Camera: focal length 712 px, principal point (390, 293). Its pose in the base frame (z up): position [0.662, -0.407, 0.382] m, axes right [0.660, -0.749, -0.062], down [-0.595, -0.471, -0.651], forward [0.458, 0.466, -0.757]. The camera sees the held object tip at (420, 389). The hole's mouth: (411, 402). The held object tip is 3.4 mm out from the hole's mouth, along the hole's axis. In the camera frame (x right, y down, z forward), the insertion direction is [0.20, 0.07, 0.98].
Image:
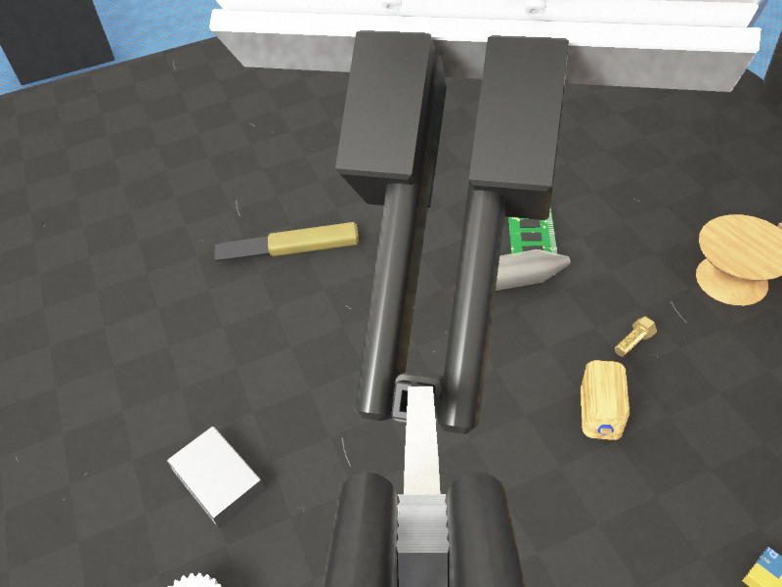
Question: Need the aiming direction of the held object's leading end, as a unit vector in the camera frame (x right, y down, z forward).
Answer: [0.03, -0.30, 0.95]
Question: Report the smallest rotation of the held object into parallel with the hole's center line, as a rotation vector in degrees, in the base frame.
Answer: [-18, 14, -8]
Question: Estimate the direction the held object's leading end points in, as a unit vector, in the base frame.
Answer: [0.64, 0.56, -0.52]
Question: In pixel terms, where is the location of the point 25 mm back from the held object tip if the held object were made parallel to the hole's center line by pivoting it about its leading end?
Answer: (398, 396)
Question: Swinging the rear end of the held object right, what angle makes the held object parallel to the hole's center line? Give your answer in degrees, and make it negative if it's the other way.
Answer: -9
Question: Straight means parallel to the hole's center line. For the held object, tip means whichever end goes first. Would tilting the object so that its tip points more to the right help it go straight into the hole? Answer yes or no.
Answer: yes
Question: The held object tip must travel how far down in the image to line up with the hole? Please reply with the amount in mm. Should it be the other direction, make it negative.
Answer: +3.2
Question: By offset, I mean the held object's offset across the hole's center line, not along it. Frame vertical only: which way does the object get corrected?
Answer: Toward the bottom
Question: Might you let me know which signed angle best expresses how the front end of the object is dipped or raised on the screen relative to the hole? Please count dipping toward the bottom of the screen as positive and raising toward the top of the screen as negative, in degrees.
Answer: -22°
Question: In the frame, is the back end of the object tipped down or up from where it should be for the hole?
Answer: down
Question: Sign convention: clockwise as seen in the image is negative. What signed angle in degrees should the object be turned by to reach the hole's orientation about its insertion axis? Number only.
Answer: -6
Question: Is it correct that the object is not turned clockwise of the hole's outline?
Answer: Yes
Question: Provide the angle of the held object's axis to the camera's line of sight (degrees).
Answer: 25
